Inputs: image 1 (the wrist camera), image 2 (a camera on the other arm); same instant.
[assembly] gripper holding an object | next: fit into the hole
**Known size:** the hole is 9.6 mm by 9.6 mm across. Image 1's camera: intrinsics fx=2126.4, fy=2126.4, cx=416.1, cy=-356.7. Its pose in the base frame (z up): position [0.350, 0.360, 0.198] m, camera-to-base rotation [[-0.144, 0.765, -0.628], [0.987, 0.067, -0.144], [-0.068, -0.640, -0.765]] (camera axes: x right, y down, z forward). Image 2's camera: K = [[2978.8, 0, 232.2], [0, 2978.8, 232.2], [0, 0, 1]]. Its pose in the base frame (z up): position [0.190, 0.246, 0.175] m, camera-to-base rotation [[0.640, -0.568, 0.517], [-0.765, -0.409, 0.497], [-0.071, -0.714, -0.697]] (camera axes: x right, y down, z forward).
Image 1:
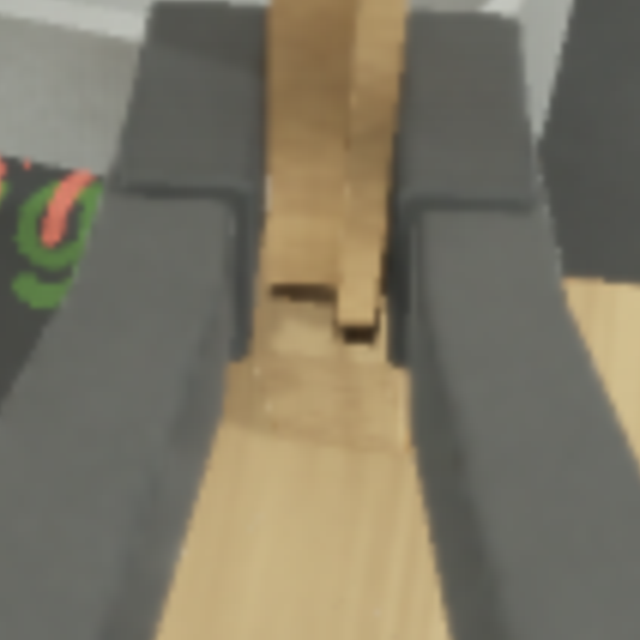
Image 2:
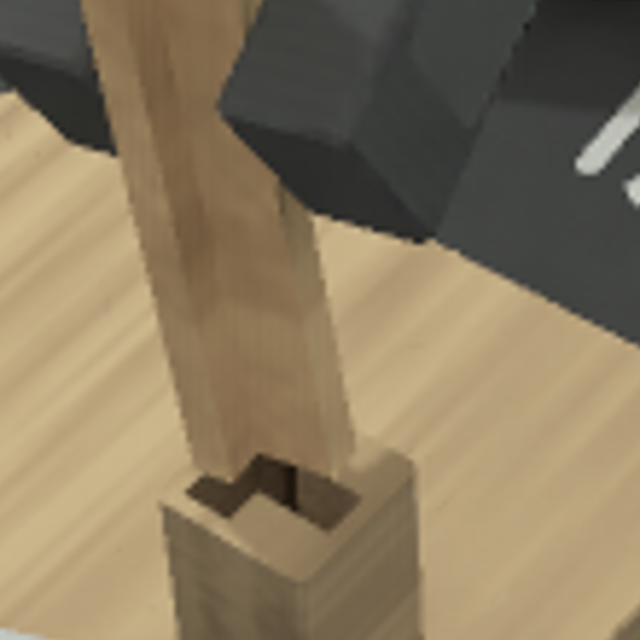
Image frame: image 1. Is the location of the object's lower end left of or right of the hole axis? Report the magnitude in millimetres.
0 mm
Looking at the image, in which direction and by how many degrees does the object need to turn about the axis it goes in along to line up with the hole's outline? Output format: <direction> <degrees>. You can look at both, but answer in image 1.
clockwise 7
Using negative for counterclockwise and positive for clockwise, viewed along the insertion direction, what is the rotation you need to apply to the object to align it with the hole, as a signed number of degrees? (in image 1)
+7°
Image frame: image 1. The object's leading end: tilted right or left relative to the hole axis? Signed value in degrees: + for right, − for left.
-6
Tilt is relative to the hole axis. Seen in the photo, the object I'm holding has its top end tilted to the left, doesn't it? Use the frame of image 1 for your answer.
No
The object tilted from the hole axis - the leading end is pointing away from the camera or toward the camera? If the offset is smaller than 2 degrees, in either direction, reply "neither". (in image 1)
away
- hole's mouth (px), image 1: [328, 283]
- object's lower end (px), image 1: [322, 268]
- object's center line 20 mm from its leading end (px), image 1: [328, 160]
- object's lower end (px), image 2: [287, 445]
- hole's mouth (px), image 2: [287, 481]
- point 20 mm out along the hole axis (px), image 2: [267, 260]
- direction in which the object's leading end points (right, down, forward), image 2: [0.16, 0.76, 0.63]
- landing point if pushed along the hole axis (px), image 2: [291, 480]
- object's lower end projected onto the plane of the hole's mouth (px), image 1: [326, 285]
